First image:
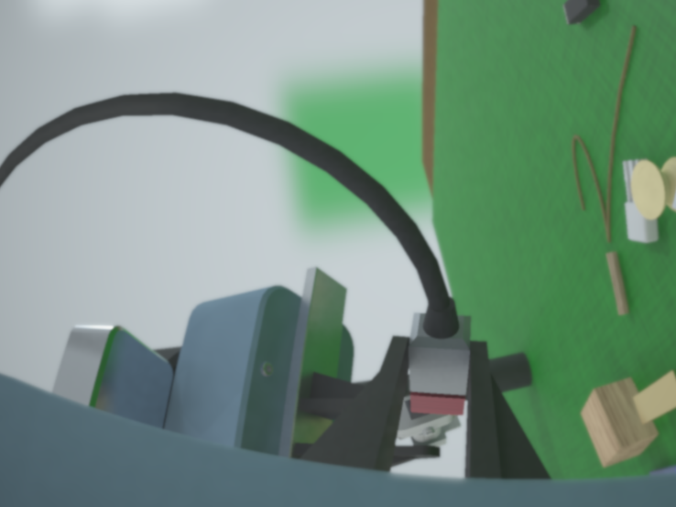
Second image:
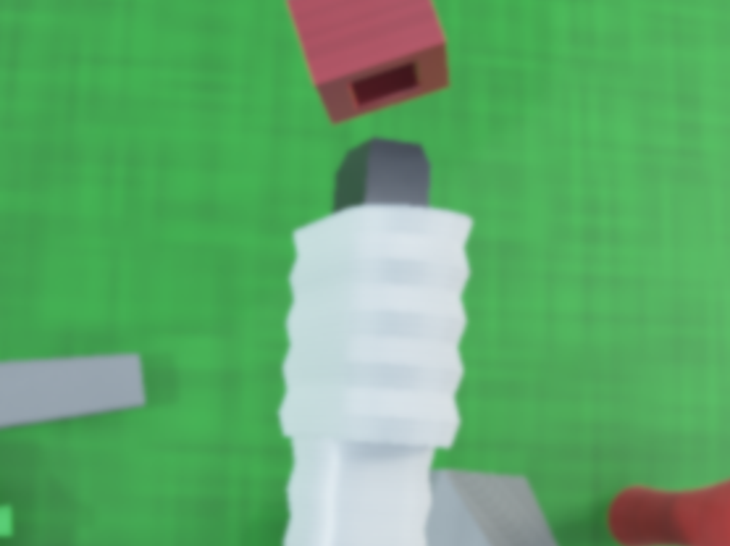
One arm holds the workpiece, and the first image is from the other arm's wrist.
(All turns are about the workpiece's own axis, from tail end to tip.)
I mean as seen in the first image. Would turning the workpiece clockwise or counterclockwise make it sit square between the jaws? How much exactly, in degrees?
clockwise, 22°

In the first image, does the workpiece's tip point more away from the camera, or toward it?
toward

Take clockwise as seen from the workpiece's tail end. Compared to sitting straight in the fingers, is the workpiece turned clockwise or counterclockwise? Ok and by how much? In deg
clockwise, 22°

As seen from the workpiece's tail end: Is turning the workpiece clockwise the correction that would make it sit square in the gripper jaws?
no
